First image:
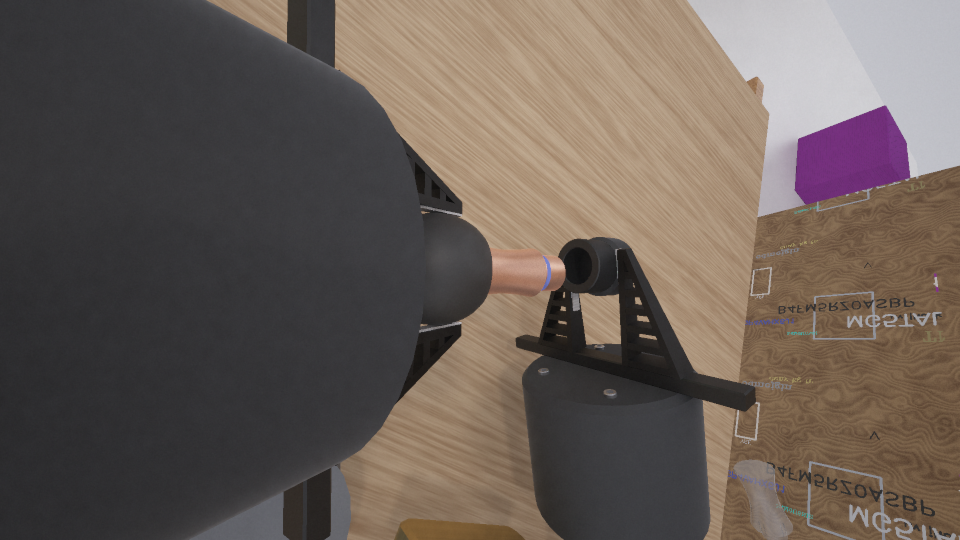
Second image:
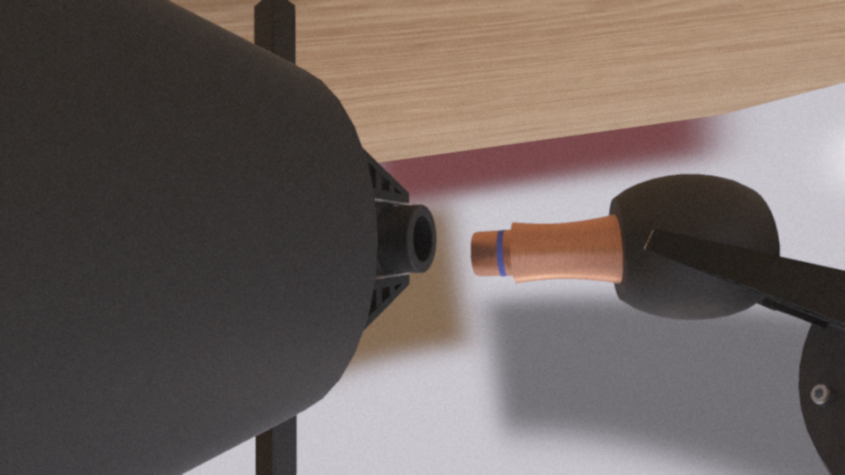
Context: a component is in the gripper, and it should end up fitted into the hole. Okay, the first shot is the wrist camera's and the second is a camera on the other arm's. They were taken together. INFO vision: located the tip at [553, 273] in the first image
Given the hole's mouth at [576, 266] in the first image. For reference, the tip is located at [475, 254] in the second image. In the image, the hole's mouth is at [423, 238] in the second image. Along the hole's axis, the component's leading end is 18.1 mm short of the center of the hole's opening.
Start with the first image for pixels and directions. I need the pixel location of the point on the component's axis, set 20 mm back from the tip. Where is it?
[509, 271]
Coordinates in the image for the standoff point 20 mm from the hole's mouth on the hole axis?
[540, 265]
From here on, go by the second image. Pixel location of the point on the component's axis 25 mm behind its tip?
[569, 250]
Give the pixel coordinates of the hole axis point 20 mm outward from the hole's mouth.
[484, 238]
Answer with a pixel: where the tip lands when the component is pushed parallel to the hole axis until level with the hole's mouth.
[420, 253]
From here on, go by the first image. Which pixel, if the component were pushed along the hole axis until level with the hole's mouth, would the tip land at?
[585, 273]
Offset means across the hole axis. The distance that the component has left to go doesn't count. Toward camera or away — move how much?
4.6 mm away from the camera.
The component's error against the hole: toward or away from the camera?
Toward
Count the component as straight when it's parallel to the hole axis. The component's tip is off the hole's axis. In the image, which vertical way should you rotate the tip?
Up
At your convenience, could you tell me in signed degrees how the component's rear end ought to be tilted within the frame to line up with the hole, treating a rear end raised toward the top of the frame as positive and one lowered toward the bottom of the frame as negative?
-2°
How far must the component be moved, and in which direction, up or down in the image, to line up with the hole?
3.0 mm up
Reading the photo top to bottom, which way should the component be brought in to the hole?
Toward the top
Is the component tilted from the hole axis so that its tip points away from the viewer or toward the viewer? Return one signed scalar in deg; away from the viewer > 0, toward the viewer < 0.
-3
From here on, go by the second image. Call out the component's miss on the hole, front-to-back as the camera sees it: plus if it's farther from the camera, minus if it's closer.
-2.8 mm
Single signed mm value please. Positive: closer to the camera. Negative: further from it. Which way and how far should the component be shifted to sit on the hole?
-2.8
